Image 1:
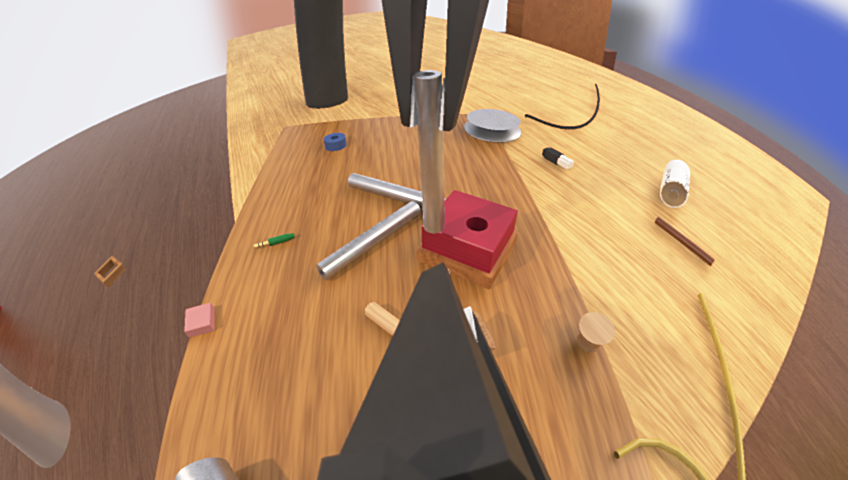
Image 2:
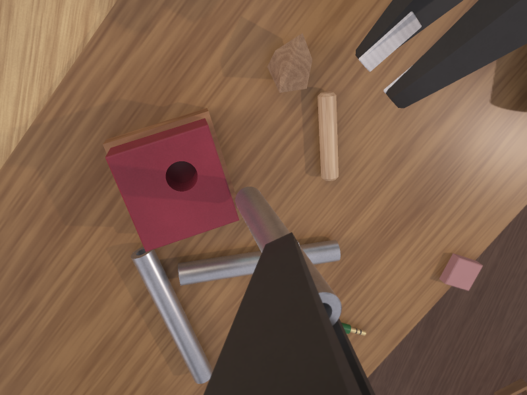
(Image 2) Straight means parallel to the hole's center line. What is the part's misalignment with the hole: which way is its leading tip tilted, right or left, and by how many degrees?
Left, 3 degrees
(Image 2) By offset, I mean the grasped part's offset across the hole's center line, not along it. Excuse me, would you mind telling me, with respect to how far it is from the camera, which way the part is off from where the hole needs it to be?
Too far from the camera
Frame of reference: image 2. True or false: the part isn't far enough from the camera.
False
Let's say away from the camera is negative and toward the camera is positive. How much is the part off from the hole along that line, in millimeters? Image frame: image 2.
-18 mm
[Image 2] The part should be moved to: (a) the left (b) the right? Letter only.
a
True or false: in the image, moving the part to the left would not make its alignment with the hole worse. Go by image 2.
True
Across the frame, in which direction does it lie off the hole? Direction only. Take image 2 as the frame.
right
